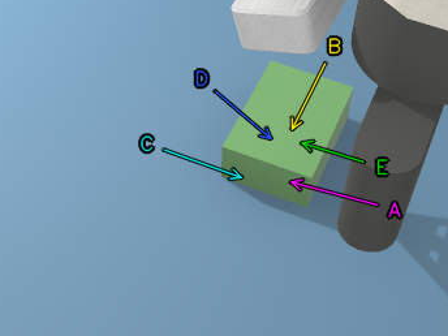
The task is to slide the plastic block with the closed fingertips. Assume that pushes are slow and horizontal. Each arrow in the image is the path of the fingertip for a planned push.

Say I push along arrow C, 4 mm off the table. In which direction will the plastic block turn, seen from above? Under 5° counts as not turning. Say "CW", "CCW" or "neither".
CCW
